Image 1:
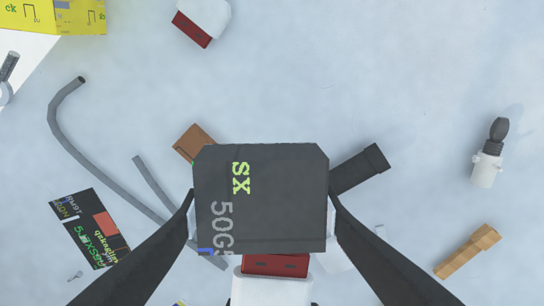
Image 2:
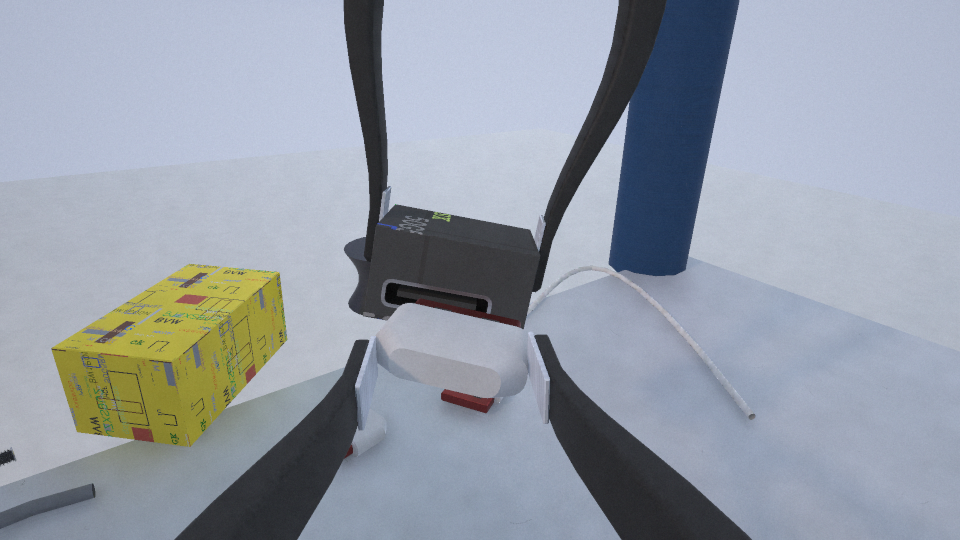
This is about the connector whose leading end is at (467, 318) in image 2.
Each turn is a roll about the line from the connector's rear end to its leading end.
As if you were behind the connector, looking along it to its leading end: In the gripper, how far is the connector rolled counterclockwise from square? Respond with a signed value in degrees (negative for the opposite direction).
-11.5
